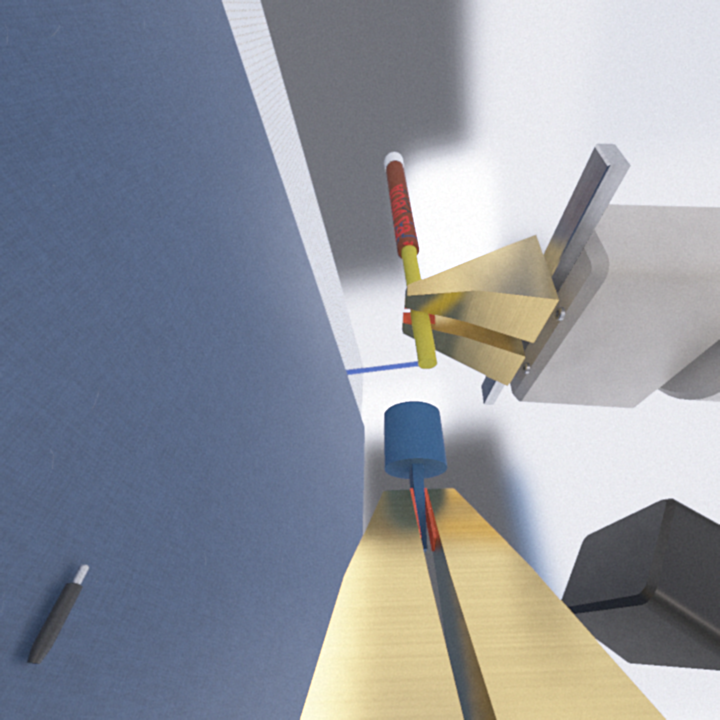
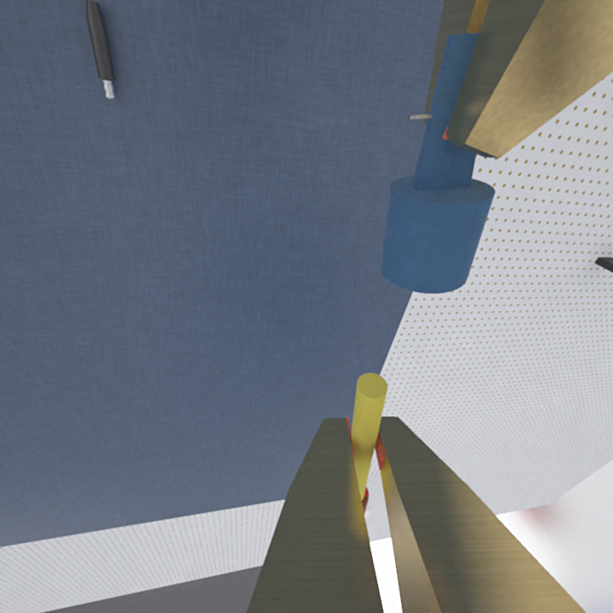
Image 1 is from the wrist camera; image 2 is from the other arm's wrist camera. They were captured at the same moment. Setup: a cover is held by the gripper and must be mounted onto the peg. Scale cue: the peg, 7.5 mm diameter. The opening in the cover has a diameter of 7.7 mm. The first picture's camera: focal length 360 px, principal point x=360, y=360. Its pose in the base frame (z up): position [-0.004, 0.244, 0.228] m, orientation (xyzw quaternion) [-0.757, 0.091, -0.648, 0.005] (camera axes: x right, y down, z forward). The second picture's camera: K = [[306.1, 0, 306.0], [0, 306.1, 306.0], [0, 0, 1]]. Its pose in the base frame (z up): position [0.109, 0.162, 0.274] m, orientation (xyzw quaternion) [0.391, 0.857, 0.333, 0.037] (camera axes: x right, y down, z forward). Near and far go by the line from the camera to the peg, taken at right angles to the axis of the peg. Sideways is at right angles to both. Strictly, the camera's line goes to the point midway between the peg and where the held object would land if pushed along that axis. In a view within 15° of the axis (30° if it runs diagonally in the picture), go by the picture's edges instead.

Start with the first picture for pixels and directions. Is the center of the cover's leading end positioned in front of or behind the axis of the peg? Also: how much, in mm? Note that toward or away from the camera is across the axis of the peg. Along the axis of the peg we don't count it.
in front, 11.7 mm

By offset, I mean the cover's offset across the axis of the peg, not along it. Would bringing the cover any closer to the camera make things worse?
Yes
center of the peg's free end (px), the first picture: x=427, y=364
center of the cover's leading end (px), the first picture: x=411, y=413
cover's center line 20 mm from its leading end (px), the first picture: x=416, y=477
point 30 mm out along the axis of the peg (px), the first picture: x=440, y=437
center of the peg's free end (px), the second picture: x=372, y=385
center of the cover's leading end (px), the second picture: x=422, y=271
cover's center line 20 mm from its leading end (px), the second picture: x=442, y=174
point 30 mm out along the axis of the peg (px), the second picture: x=389, y=285
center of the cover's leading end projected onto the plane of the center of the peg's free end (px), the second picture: x=402, y=352
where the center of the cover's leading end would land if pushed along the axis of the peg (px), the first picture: x=403, y=349

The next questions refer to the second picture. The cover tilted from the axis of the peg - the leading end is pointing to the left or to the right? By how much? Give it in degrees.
right, 1°

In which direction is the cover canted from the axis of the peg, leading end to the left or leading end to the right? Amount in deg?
right, 1°
